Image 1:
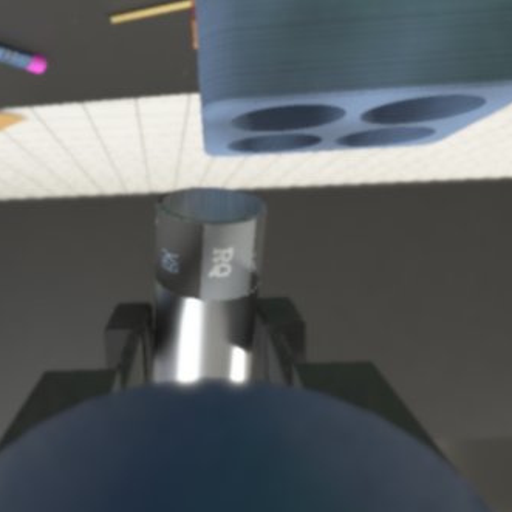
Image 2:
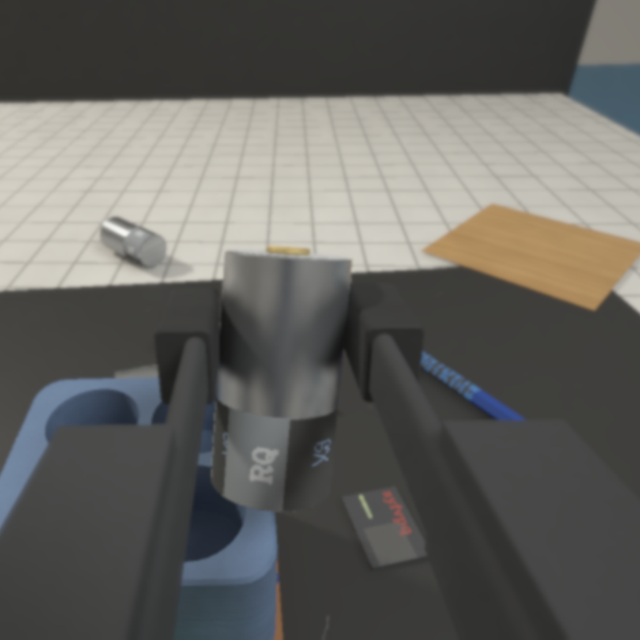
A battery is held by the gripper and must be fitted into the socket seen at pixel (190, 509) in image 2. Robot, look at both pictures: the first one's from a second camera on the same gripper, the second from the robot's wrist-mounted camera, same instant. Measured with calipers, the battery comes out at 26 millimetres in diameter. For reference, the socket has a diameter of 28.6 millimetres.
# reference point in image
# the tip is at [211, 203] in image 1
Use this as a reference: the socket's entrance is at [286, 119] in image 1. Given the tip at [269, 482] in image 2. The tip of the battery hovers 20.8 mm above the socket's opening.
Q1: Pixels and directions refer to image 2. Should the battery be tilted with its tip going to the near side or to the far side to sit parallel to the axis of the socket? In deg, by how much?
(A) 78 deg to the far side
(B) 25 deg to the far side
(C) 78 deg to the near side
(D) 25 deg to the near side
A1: B

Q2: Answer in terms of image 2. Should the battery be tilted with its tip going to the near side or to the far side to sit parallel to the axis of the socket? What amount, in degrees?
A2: far side, 25 deg

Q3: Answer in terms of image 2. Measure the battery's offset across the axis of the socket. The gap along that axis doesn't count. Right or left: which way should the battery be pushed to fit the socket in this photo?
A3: It should be pushed to the left.

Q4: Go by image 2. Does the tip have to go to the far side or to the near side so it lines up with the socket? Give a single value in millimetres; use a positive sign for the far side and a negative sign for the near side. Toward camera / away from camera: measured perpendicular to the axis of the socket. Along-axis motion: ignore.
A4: 10

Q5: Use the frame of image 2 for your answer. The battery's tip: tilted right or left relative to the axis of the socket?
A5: left

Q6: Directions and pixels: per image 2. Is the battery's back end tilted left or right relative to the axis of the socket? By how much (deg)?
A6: right, 7 deg
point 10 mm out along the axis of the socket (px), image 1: [288, 159]
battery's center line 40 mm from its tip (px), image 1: [203, 345]
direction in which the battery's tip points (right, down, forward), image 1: [0.02, -0.91, -0.41]
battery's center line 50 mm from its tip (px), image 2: [288, 253]
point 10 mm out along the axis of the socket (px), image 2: [187, 483]
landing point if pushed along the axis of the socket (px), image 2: [269, 538]
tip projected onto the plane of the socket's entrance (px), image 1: [207, 116]
